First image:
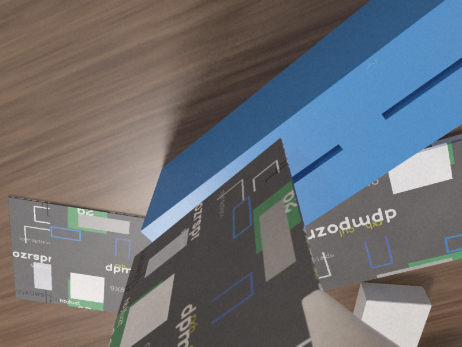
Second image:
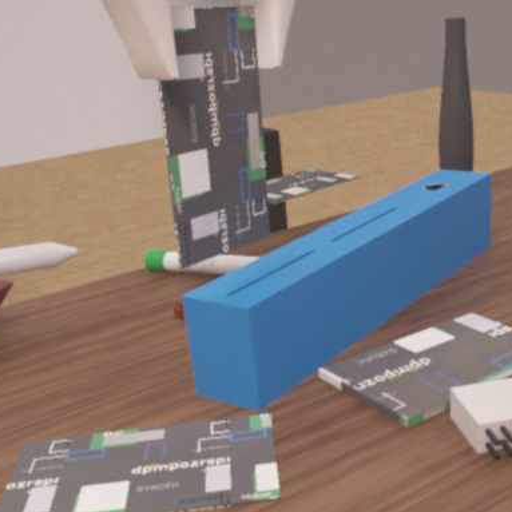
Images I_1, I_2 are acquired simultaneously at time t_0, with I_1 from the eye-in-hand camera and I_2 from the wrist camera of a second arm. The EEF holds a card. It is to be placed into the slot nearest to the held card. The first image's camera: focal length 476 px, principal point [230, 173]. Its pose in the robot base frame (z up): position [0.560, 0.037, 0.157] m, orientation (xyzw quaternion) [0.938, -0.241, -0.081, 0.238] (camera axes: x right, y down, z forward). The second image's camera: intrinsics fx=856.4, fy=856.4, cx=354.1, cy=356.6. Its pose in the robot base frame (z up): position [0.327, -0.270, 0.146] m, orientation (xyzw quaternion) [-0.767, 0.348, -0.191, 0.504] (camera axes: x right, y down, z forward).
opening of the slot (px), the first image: [261, 202]
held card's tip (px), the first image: [203, 201]
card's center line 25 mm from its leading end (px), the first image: [198, 258]
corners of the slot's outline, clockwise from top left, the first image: [190, 248], [337, 144], [342, 150], [195, 252]
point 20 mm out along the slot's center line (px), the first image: [263, 245]
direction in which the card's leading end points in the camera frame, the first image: [0.00, -0.45, 0.89]
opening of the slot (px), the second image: [273, 271]
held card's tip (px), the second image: [227, 251]
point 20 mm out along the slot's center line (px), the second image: [268, 220]
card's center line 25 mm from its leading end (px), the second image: [221, 185]
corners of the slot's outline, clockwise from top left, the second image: [226, 294], [311, 250], [315, 251], [230, 295]
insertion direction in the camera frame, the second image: [0.06, 0.91, 0.42]
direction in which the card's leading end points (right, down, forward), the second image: [0.03, 0.93, 0.37]
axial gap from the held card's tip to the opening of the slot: 8.8 mm
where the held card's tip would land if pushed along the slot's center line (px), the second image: [230, 273]
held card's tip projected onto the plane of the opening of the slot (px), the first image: [206, 185]
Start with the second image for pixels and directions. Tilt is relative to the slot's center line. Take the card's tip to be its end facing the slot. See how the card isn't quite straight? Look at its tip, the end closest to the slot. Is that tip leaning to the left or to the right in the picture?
Left
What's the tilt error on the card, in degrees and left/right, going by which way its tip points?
2° left
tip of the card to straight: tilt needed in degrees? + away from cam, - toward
+3°
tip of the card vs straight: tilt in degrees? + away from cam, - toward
-3°
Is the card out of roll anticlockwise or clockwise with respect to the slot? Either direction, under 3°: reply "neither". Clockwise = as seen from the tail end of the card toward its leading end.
neither
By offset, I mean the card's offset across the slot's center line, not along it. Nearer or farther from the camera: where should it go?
nearer
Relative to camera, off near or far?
Far
